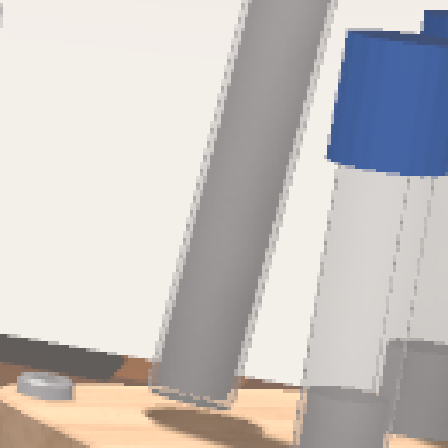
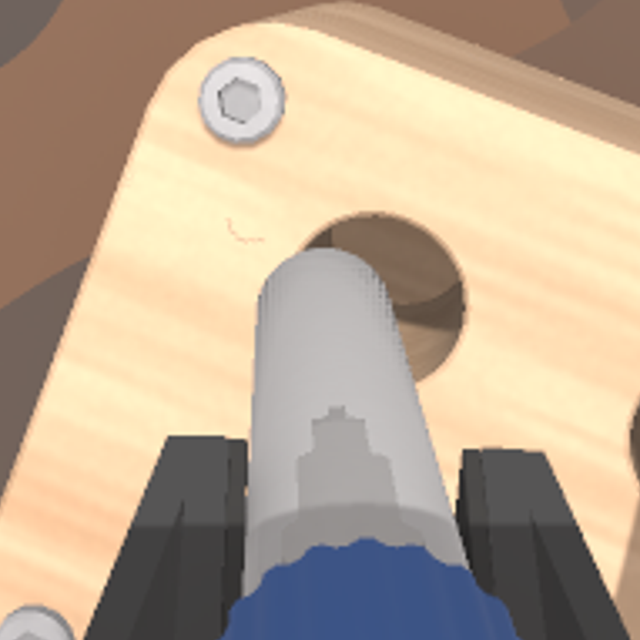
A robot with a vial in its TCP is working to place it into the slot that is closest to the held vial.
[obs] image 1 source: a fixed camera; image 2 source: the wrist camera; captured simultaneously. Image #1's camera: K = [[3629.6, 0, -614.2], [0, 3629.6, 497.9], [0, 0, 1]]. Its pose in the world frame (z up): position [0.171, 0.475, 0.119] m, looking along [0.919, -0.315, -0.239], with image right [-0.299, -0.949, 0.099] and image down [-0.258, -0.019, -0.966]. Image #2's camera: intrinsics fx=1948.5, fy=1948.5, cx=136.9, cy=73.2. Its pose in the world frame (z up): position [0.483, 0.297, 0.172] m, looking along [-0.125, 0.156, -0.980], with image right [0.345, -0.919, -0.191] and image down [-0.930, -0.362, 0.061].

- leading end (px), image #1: (189, 399)
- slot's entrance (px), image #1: (204, 419)
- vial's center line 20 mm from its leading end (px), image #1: (242, 187)
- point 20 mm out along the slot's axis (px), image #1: (238, 207)
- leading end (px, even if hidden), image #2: (323, 311)
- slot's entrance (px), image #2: (374, 304)
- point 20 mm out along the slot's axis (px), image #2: (346, 373)
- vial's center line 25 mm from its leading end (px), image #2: (336, 417)
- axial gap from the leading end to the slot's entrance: 2 mm
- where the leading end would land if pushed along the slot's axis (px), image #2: (326, 305)
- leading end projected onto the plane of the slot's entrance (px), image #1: (185, 422)
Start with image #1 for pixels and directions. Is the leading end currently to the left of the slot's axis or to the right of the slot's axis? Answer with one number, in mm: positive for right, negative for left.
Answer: -2
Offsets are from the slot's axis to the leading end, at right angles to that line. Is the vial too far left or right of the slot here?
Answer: left
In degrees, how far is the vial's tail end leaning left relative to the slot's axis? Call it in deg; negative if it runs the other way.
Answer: -5
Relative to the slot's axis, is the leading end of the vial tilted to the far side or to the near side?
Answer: near side
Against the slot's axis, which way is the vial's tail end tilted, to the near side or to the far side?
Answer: far side
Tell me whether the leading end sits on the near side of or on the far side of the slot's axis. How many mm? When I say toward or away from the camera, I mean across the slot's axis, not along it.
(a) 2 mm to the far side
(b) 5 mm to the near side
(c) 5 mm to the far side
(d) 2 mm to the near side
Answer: d
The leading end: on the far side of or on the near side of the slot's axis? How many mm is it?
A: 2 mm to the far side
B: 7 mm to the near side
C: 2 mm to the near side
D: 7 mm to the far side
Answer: C
